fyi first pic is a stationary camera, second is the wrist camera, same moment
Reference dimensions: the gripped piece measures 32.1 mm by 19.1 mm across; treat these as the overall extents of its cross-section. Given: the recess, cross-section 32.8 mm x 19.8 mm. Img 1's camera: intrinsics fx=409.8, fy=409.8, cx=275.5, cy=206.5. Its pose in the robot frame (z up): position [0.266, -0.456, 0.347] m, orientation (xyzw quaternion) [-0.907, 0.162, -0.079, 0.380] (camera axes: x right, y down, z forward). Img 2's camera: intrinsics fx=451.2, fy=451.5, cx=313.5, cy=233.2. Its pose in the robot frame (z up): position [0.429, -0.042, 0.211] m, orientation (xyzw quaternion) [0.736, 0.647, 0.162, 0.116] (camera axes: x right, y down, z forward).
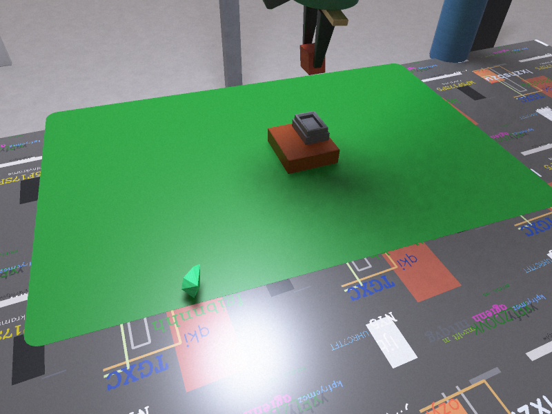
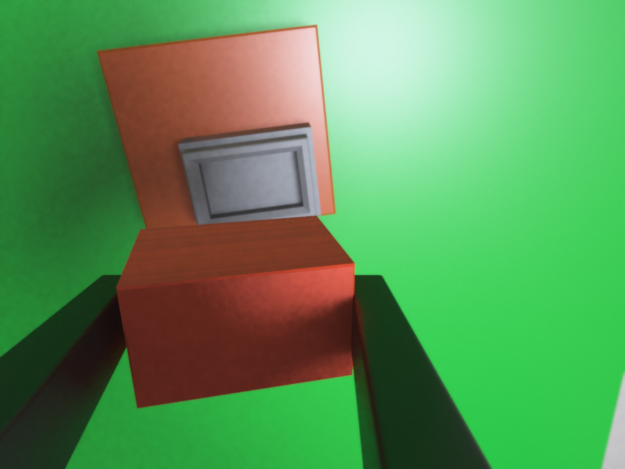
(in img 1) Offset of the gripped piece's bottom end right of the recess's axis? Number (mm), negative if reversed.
-3.8

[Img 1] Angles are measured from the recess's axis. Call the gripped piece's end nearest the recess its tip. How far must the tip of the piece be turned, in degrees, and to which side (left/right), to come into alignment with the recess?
6 degrees, left

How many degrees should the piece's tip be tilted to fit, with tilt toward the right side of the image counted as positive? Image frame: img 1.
-6°

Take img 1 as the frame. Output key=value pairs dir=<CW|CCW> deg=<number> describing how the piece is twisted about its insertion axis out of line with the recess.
dir=CW deg=6

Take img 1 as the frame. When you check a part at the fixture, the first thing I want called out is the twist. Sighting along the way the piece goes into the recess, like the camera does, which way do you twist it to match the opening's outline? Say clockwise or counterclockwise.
counterclockwise

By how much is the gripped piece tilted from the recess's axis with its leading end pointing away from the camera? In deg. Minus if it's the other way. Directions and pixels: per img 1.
-6

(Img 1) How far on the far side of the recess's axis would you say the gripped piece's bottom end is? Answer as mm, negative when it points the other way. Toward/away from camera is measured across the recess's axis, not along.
-1.9

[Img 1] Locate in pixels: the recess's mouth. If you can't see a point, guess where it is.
x=311, y=120

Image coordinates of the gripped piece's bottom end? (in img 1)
x=312, y=69

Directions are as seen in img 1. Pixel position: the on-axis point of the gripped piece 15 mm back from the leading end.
x=312, y=56

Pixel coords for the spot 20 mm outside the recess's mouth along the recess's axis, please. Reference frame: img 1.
x=312, y=106

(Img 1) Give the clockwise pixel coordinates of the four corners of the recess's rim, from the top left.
x=298, y=115, x=312, y=112, x=323, y=126, x=309, y=128

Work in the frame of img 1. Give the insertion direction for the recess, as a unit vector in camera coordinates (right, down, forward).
[-0.02, 0.72, 0.70]

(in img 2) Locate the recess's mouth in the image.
x=252, y=187

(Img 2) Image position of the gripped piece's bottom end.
x=235, y=268

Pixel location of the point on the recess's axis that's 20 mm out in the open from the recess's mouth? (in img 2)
x=249, y=206

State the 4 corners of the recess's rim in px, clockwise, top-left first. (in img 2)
x=197, y=165, x=296, y=152, x=303, y=208, x=209, y=221

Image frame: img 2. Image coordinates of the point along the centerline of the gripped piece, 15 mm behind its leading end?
x=241, y=305

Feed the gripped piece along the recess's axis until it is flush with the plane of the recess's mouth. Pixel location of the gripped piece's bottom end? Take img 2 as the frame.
x=250, y=175

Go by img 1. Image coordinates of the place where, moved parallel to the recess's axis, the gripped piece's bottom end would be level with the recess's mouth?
x=308, y=121
